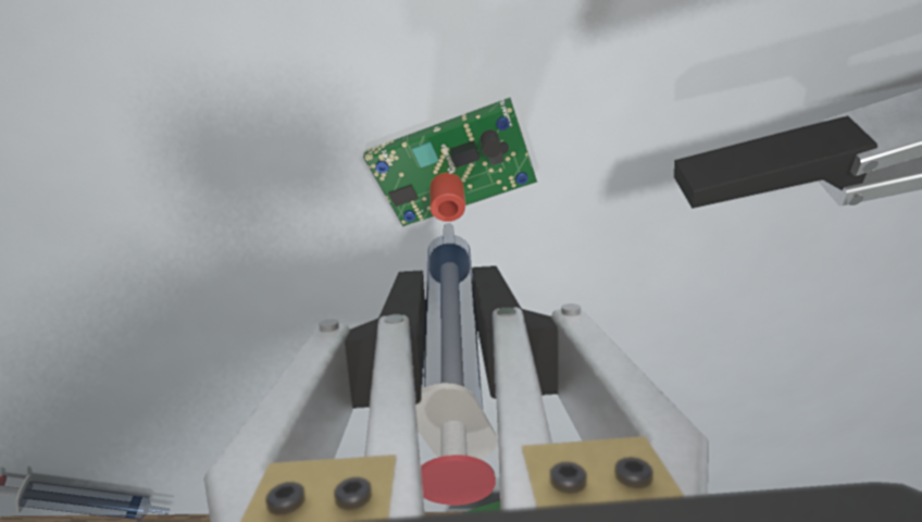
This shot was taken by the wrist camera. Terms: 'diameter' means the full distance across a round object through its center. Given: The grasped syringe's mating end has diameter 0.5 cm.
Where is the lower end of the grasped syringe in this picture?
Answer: [448, 227]
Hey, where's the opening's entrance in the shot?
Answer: [448, 208]
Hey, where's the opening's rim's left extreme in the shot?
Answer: [438, 209]
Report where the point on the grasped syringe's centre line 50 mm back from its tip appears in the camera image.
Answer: [450, 316]
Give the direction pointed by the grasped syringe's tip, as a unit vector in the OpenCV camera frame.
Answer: [-0.03, -0.61, 0.79]
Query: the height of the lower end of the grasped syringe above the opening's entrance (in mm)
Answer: 2 mm
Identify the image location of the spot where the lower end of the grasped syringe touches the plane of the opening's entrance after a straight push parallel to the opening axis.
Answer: [448, 223]
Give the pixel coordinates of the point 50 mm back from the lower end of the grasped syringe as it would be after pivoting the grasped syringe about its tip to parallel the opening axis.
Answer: [455, 325]
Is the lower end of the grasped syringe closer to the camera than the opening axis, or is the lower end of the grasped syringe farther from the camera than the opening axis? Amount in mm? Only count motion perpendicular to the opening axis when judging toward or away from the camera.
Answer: Farther, 7 mm
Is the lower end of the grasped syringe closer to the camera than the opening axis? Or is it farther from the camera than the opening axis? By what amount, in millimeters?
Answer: Farther, 7 mm
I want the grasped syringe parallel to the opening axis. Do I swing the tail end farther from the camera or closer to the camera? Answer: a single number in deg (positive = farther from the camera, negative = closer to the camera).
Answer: 5
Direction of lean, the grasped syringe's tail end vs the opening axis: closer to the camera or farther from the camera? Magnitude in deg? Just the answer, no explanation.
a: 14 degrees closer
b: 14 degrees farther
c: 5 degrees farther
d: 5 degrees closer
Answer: d
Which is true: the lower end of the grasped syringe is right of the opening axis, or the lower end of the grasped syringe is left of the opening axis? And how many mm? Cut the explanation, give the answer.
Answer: 0 mm
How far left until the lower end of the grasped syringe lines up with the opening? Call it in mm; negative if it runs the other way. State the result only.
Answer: 0
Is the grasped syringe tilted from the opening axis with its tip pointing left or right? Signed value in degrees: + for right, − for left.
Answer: 1
